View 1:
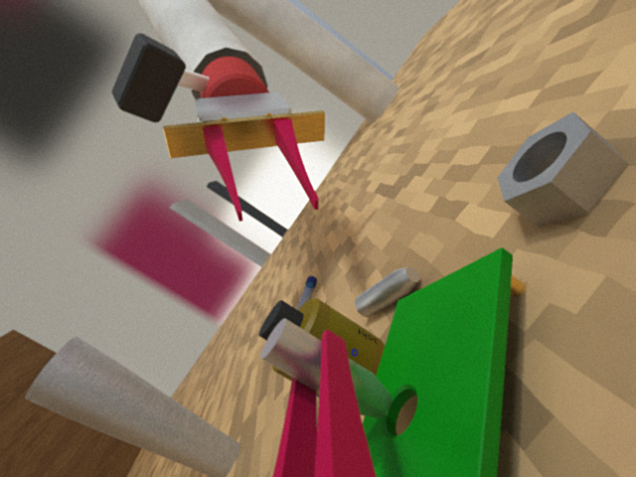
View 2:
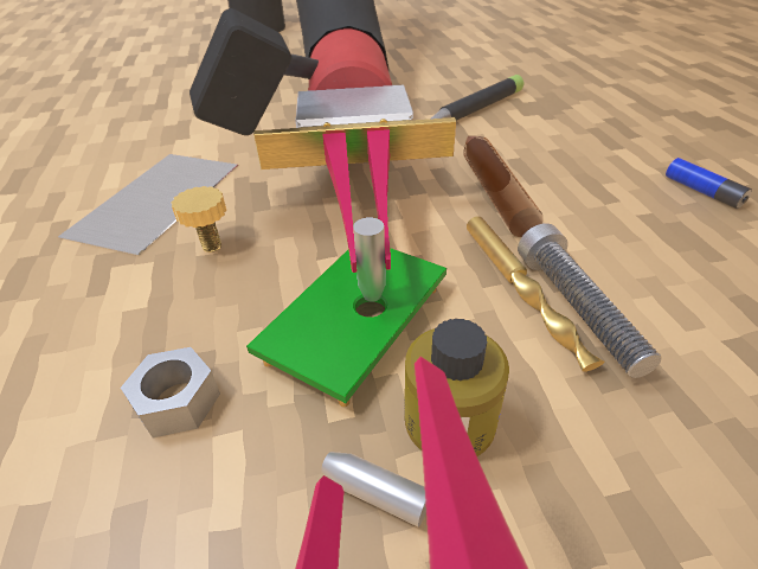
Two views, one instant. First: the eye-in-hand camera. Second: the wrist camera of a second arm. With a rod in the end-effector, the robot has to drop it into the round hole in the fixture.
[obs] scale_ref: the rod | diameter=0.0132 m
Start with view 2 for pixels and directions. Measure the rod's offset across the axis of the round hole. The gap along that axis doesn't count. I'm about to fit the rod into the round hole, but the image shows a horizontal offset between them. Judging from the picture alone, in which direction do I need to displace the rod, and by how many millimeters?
Left, 1 mm.
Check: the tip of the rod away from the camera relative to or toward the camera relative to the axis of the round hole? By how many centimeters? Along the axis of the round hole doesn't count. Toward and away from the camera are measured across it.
0.0 cm
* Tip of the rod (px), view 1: (382, 405)
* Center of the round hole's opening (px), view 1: (399, 409)
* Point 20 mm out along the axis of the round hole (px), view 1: (347, 378)
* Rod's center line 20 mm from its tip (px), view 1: (330, 373)
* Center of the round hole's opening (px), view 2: (370, 304)
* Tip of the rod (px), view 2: (372, 295)
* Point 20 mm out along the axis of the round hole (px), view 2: (368, 273)
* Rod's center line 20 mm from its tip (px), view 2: (370, 263)
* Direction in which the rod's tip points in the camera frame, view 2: [0.03, 0.74, 0.67]
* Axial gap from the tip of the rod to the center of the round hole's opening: 0.5 cm
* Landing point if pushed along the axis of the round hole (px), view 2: (372, 303)
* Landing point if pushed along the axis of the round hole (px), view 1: (396, 413)
